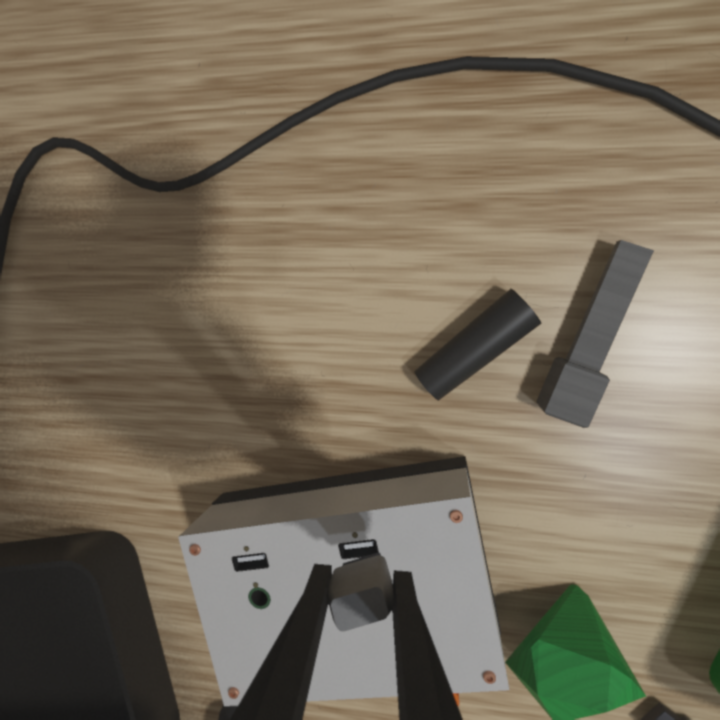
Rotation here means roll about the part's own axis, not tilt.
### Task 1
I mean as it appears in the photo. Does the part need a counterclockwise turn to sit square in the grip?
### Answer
no
